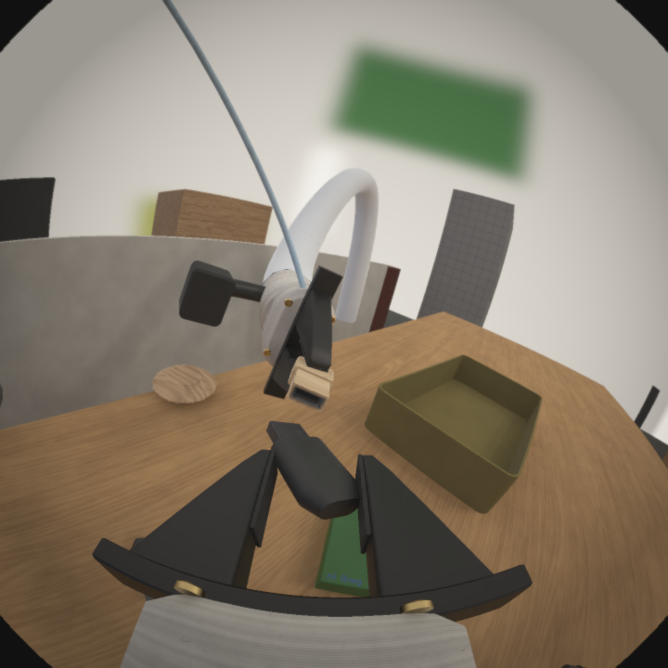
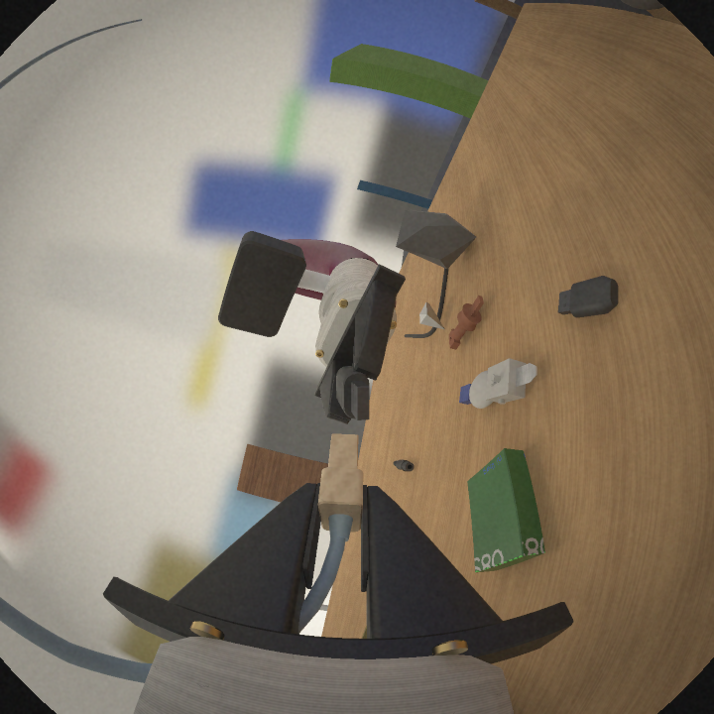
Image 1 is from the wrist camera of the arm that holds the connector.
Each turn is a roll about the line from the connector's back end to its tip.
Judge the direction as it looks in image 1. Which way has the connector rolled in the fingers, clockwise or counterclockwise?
clockwise
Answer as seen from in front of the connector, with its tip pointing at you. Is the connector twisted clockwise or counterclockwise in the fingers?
counterclockwise
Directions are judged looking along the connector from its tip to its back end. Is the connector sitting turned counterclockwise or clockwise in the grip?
counterclockwise
